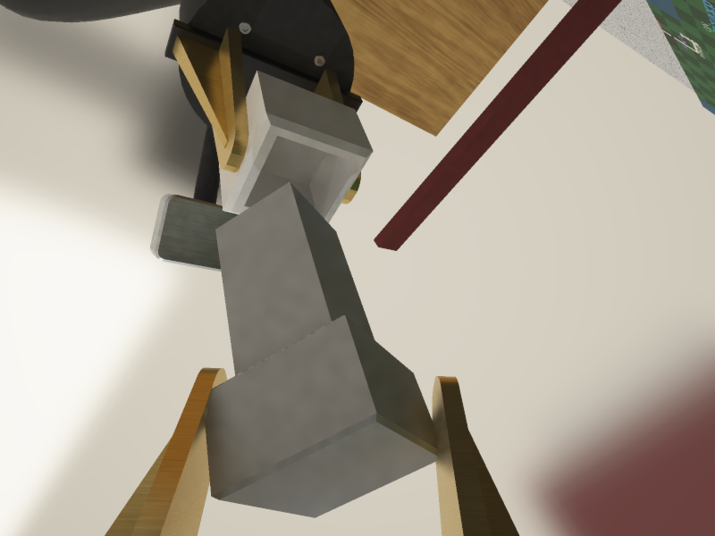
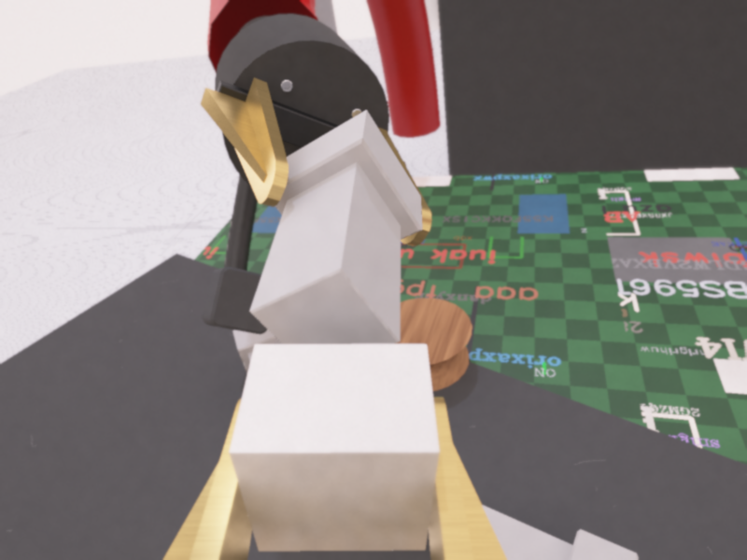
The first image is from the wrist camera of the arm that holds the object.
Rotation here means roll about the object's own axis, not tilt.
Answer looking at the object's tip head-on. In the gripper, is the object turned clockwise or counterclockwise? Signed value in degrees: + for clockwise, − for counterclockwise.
29.6

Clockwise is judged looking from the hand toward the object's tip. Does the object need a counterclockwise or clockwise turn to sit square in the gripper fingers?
clockwise

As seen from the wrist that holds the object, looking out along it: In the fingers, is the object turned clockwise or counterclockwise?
counterclockwise
